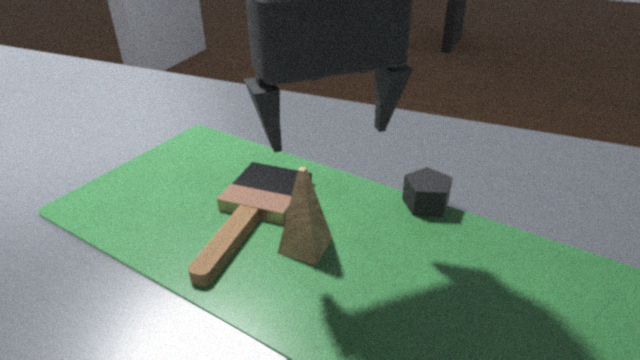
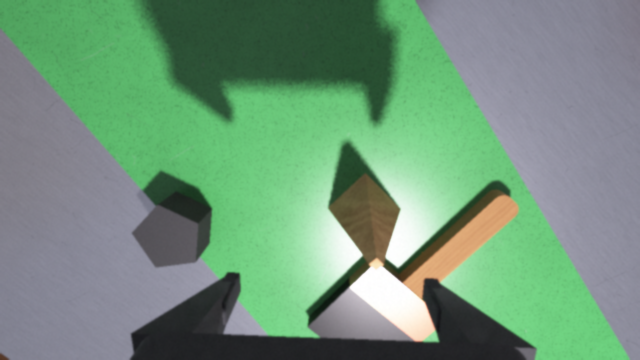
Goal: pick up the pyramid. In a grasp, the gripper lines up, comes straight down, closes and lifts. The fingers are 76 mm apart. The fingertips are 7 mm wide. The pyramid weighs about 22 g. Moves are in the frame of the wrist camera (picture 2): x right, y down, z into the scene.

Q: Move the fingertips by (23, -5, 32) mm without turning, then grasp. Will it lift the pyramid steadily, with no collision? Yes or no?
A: Yes

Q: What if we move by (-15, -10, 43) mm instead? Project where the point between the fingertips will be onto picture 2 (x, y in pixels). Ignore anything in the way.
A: (299, 242)

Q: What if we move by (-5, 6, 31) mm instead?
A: (319, 278)
